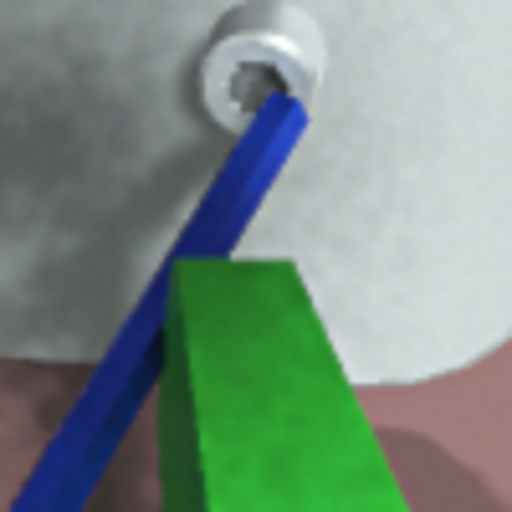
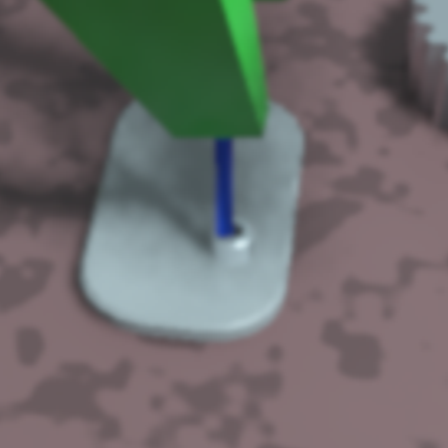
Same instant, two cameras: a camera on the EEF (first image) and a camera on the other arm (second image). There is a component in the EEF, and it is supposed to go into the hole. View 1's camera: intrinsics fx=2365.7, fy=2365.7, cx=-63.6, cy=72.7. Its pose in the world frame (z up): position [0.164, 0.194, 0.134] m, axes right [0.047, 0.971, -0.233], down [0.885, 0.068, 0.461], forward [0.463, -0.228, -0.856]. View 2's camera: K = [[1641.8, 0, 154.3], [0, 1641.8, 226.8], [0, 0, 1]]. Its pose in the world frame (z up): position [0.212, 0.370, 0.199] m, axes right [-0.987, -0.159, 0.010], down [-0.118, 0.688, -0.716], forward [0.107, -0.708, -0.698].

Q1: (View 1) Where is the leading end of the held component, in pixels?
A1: (284, 112)
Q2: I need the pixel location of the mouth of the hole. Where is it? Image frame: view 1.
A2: (257, 89)
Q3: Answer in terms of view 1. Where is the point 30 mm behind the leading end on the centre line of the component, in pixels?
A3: (88, 436)
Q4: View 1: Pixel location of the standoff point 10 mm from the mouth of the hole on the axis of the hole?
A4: (235, 176)
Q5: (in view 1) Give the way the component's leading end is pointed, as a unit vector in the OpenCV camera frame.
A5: [0.42, -0.50, 0.76]
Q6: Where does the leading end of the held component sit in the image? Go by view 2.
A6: (225, 234)
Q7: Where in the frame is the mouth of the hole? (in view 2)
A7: (233, 229)
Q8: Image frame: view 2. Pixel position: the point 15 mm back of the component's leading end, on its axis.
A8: (224, 152)
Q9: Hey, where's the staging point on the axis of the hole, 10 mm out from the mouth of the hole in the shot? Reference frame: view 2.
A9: (236, 184)
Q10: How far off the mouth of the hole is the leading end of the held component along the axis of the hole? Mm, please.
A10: 0.4 mm
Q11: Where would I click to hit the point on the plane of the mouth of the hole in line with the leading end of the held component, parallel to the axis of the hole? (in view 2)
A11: (225, 235)
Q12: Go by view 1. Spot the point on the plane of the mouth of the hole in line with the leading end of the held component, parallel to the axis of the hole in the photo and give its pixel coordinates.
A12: (285, 109)
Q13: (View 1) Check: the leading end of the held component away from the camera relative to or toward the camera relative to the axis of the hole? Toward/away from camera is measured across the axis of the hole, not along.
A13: away
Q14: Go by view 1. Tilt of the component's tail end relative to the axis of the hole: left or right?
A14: left
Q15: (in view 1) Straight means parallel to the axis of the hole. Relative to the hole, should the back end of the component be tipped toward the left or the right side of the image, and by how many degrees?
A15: Toward the right side, 10.8 degrees
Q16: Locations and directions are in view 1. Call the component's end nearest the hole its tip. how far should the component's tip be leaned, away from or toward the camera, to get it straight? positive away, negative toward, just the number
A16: +6.4°
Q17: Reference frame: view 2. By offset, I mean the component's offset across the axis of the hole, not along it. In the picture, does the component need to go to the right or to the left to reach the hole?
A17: It needs to go to the right.
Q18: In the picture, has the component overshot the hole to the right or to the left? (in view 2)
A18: It has overshot to the left.
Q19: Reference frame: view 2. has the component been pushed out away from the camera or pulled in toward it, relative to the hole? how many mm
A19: pulled in toward the camera, 1.5 mm
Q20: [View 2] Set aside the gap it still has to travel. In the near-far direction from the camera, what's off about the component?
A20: It's too near the camera.
